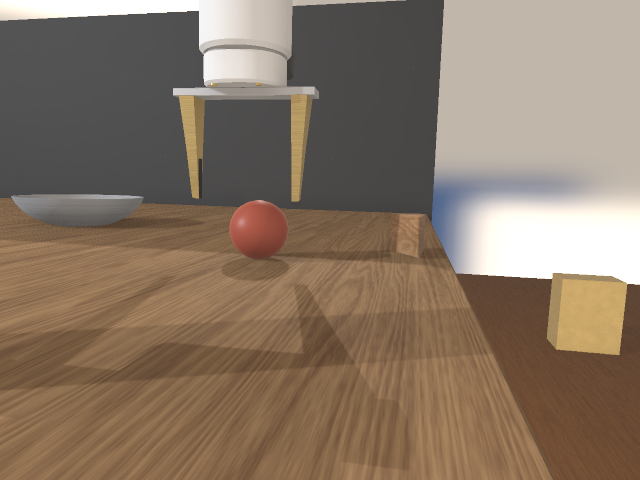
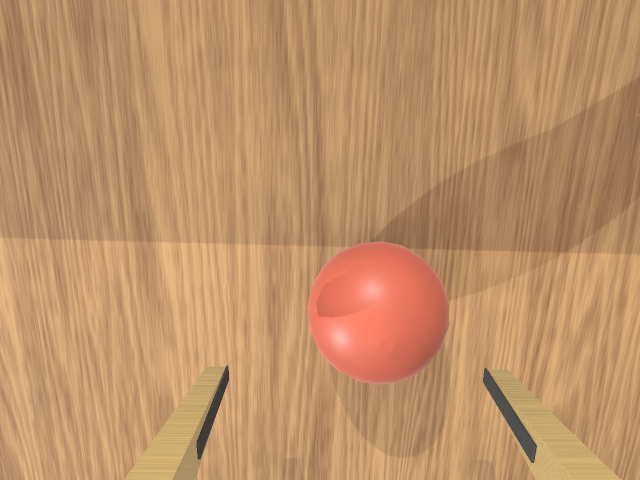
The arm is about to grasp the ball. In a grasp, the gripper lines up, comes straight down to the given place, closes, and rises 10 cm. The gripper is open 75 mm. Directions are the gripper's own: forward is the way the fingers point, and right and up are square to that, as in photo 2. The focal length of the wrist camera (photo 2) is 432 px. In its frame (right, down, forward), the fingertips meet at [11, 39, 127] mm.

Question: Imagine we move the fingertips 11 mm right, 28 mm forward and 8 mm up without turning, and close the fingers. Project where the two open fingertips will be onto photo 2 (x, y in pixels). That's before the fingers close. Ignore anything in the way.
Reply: [274, 309] and [488, 311]

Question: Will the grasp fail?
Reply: No

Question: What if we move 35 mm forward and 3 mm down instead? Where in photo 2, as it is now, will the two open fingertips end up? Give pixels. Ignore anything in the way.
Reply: [249, 327] and [449, 329]

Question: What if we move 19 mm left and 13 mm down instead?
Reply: [168, 408] and [415, 410]

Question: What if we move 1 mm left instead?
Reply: [226, 372] and [481, 374]

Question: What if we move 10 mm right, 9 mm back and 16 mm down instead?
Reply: [259, 439] and [523, 442]
